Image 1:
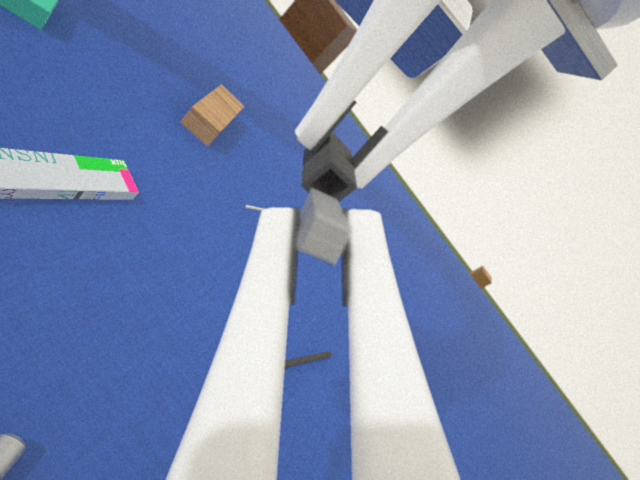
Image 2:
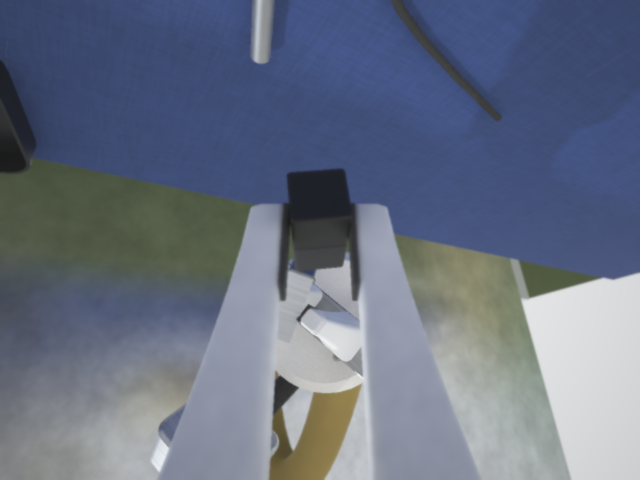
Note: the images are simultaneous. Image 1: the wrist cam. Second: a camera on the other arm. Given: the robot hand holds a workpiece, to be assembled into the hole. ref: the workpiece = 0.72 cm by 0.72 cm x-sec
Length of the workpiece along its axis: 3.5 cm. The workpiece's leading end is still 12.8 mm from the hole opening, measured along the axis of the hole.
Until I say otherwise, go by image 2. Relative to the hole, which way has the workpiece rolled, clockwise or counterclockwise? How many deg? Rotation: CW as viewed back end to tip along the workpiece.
counterclockwise, 22°
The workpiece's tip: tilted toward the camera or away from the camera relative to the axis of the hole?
away
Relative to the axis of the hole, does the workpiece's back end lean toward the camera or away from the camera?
toward
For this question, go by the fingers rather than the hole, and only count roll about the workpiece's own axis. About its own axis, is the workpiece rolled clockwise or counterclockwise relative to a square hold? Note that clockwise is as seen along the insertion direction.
clockwise
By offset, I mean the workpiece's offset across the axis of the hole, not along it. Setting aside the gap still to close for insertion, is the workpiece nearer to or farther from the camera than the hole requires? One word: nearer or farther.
farther
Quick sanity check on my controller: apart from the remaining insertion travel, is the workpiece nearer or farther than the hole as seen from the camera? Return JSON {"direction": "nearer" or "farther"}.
{"direction": "farther"}
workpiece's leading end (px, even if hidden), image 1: (318, 206)
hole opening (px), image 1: (329, 186)
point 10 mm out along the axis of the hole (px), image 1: (330, 205)
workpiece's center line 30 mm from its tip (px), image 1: (323, 233)
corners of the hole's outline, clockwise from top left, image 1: (309, 185), (330, 168), (348, 187), (328, 203)
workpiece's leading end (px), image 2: (304, 264)
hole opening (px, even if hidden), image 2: (317, 248)
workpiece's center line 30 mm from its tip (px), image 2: (285, 323)
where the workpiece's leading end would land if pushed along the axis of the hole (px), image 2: (304, 244)
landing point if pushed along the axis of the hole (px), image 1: (318, 182)
